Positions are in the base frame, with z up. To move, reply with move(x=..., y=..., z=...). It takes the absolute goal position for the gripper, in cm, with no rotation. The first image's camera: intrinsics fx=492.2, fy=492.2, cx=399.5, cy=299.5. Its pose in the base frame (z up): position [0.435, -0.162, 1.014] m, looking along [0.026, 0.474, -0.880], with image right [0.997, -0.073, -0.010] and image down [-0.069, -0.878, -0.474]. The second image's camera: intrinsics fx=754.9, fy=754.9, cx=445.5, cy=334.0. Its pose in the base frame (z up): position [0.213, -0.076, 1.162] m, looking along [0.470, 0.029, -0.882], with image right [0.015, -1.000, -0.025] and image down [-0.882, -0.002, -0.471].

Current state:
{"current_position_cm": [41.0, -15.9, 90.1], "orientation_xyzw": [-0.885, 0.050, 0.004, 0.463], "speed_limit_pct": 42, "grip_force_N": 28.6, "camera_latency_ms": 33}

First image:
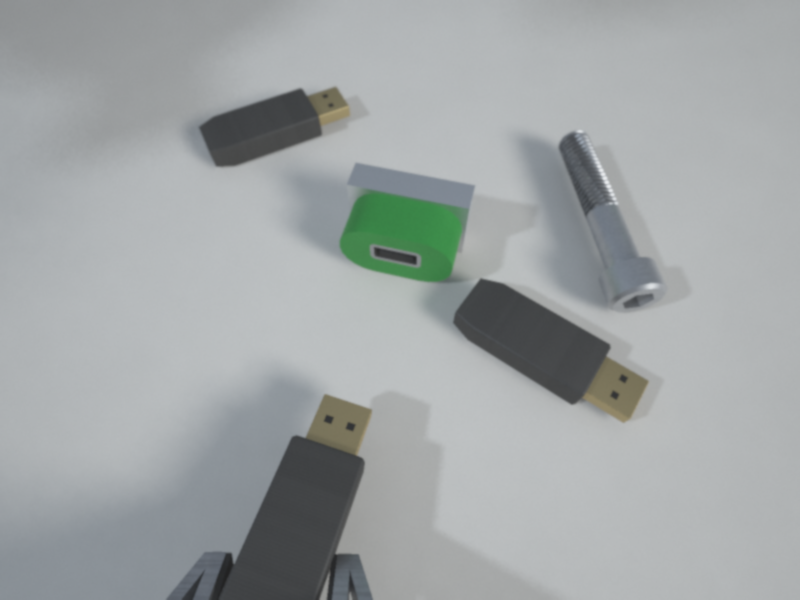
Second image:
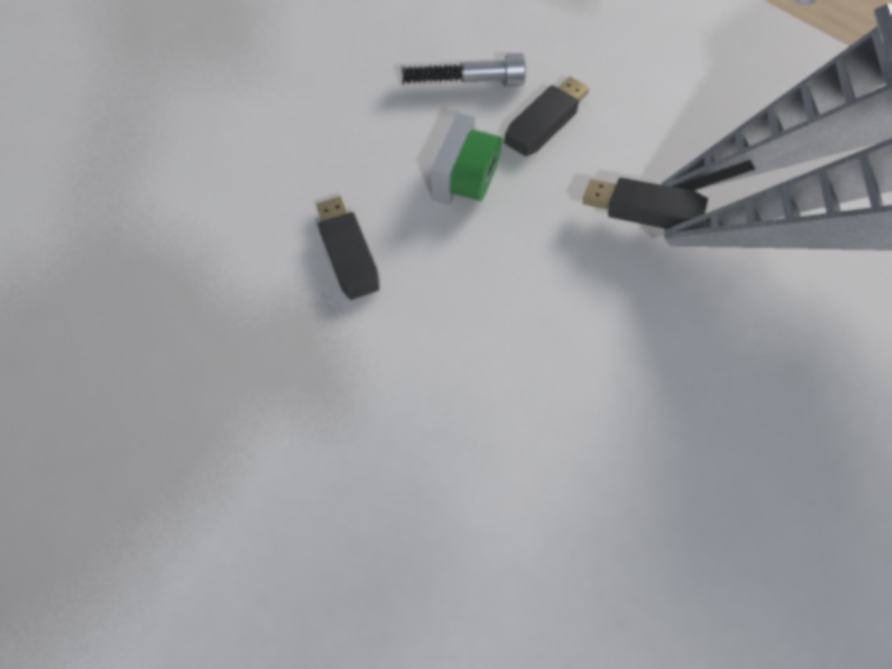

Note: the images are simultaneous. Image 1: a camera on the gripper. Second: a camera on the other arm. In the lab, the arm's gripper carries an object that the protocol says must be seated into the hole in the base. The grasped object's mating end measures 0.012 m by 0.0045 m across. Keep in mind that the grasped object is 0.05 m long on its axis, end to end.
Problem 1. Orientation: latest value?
[-0.885, 0.050, 0.004, 0.463]
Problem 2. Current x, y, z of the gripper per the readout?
[41.0, -15.9, 90.1]
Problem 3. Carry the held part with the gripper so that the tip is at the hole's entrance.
move(x=42.4, y=-11.8, z=90.1)
